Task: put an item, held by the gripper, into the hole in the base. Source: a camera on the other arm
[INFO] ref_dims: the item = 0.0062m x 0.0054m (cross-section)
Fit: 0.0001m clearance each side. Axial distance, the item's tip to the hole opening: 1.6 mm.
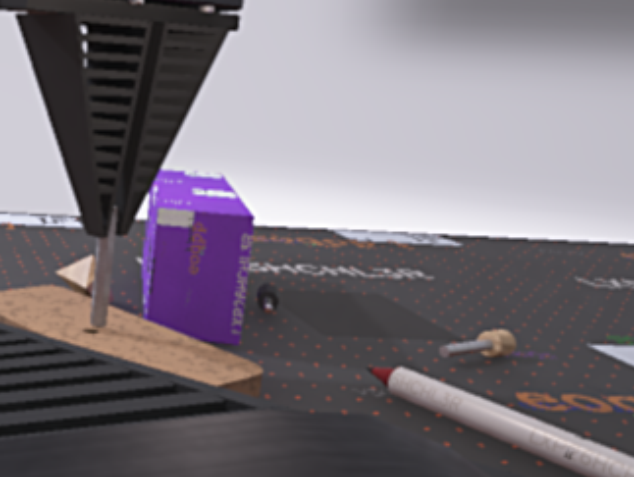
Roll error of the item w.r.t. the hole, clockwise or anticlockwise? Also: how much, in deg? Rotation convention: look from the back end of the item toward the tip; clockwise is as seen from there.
Unclear from this view: somewhere between 6 deg clockwise and 47 deg anticlockwise. I'd look again from closer, or from another side.

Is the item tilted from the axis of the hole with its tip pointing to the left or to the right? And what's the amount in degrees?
0 deg

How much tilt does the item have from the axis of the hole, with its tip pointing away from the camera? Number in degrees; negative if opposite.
0

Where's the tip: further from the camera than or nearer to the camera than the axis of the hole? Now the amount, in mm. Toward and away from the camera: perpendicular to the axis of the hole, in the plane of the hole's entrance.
Hard to tell from this view: somewhere between 5 mm nearer and 5 mm further. I'd look again from closer, or from another side.
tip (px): [98, 325]
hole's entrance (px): [90, 331]
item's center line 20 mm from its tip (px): [102, 272]
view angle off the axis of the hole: 72 deg
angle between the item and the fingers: 0 deg
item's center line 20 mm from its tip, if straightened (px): [102, 272]
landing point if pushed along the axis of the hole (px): [97, 329]
